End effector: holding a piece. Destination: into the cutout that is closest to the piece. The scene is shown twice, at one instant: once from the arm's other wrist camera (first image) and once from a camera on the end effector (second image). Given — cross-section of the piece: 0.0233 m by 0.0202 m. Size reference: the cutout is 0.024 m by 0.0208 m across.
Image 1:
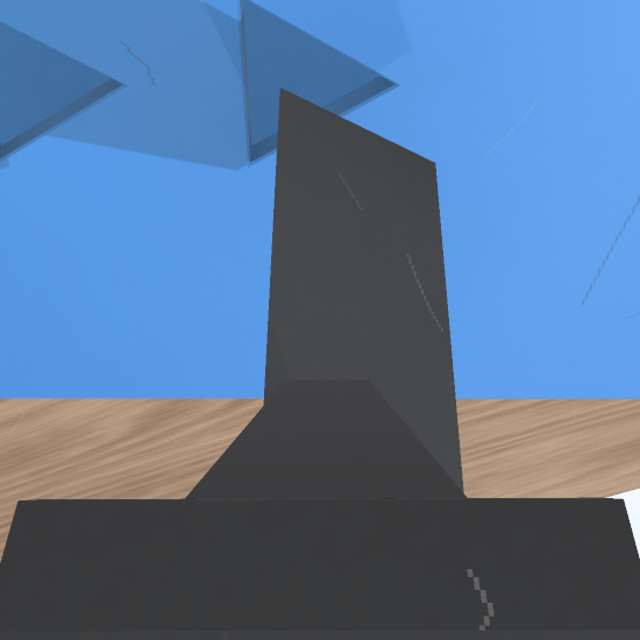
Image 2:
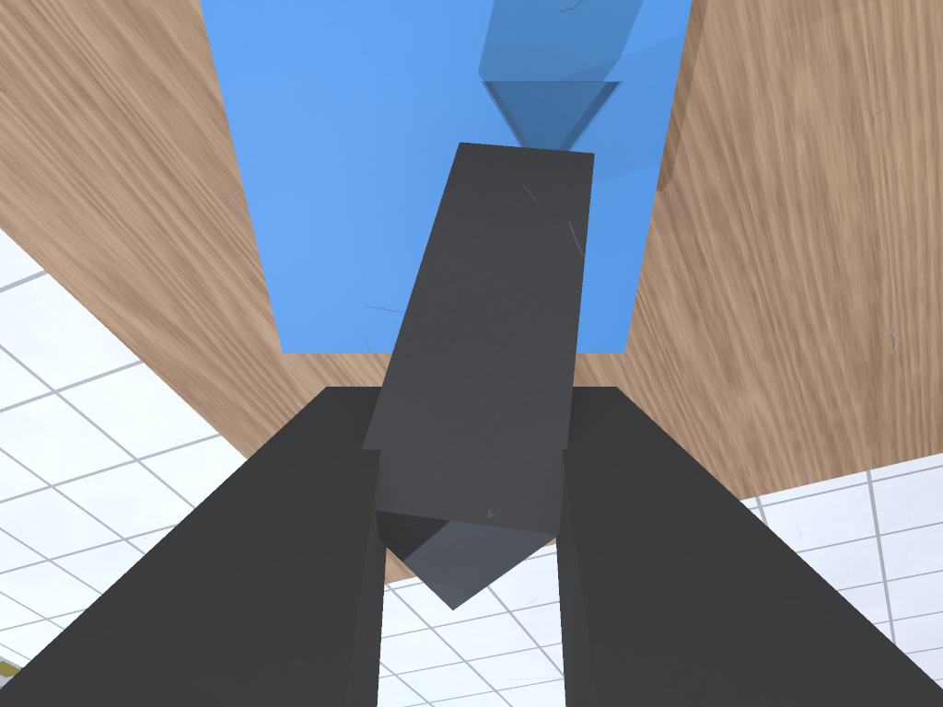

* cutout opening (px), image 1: [295, 85]
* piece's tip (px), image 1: [334, 163]
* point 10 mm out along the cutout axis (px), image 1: [293, 121]
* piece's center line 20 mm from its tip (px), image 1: [334, 270]
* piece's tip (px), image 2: [524, 181]
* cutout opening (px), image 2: [549, 118]
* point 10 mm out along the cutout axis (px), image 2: [553, 147]
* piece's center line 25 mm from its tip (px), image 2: [507, 270]
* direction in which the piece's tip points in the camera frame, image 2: [0.16, -0.70, 0.69]
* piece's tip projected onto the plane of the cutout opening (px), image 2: [521, 144]
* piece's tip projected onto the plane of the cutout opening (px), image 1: [334, 118]
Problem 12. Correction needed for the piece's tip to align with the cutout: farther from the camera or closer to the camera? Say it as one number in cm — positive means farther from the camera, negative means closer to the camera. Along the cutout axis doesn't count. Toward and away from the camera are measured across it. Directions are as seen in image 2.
-0.46
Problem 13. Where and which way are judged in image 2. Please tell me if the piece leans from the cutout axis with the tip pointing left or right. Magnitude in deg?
9° right
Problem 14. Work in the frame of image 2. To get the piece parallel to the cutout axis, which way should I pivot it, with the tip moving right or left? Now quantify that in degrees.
9° left
